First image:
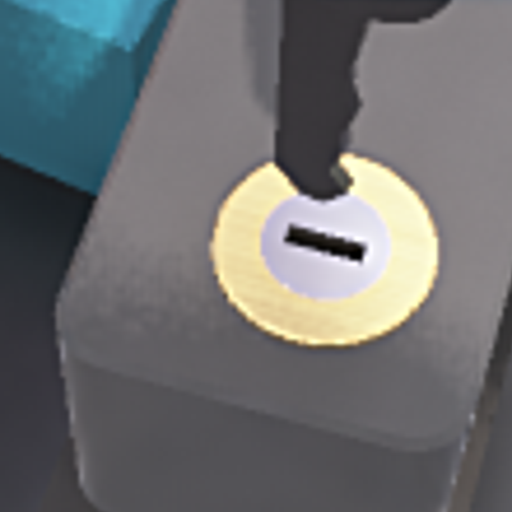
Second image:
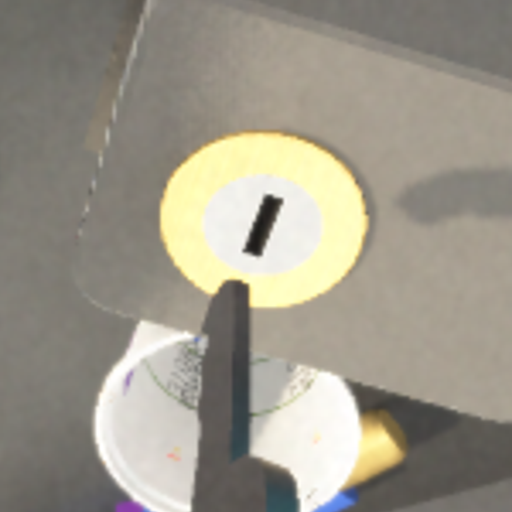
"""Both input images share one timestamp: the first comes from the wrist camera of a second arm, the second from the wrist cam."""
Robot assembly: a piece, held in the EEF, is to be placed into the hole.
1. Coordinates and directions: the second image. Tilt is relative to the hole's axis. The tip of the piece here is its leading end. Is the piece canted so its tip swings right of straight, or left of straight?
Left
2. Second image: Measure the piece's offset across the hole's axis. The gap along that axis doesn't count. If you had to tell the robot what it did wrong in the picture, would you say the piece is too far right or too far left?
I'd say it's too far left.
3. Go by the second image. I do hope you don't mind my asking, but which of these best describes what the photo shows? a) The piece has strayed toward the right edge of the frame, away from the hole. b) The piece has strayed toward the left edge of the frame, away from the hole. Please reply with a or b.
b
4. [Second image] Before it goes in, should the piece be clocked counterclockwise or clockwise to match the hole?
counterclockwise
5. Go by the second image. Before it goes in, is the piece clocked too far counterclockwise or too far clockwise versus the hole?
clockwise
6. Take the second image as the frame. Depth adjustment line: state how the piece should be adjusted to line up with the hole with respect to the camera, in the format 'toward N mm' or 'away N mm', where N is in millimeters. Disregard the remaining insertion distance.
away 2 mm
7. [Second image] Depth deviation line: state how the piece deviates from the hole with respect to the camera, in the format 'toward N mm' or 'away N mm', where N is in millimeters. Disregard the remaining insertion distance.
toward 2 mm
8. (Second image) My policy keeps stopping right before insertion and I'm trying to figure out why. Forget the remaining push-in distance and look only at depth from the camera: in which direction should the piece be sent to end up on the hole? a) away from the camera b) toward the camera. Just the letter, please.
a
